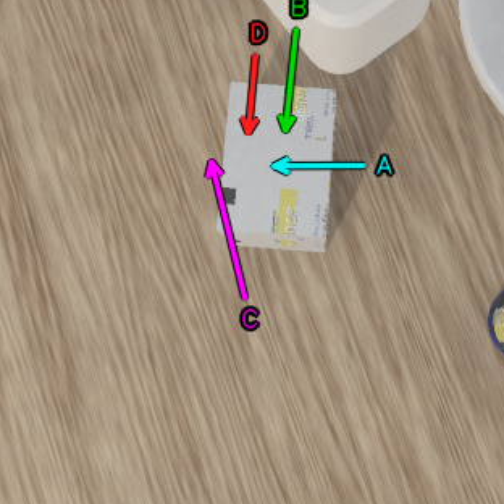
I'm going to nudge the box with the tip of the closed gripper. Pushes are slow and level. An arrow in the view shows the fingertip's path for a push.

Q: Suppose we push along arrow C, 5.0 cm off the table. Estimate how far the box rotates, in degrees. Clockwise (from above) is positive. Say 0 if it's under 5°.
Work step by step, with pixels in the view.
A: The push goes from [244, 297] to [211, 162].
In the view, it goes mostly up.
The center of mass is at [280, 172]. Projected to the push's height, it's at [278, 162].
The push's line passes left of the center of mass.
Pushing up, left of the center of mass, turns it clockwise.
Answer: 40
